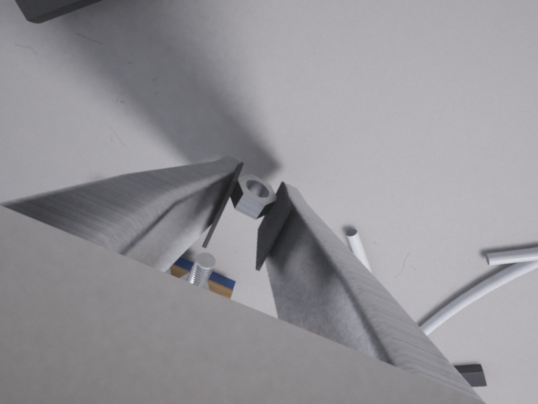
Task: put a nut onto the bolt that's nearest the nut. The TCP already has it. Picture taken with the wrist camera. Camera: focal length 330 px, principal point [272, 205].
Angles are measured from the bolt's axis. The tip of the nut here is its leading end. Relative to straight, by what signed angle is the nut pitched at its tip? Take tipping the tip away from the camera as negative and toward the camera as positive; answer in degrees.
+4.3°
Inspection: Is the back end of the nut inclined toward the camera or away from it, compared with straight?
The back end is inclined 4.3° away from the camera.
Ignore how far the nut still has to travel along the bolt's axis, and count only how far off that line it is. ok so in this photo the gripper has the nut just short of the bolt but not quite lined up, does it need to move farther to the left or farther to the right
farther to the left
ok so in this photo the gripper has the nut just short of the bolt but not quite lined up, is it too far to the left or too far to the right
too far to the right
